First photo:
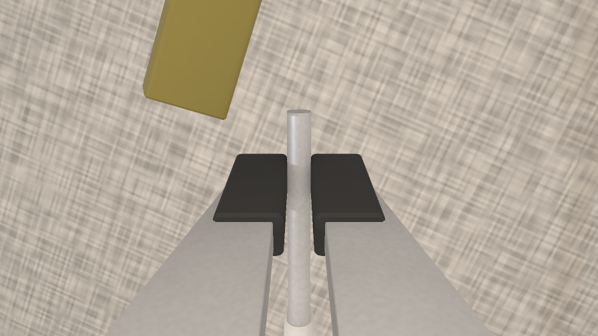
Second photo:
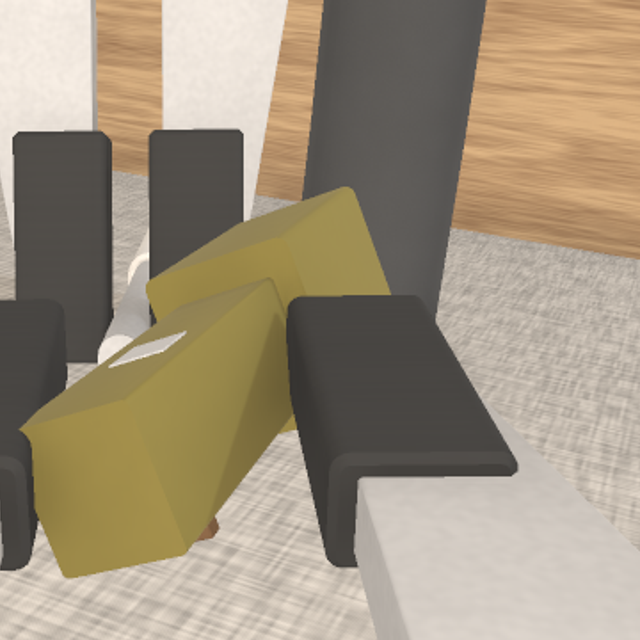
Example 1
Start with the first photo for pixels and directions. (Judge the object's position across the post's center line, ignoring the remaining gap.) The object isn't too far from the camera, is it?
No, it isn't.

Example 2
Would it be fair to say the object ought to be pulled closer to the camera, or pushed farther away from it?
pushed

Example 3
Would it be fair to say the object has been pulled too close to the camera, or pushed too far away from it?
pulled

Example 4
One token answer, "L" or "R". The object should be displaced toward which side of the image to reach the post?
R

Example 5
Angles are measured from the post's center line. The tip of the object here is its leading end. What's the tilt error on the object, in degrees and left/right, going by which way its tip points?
19° left
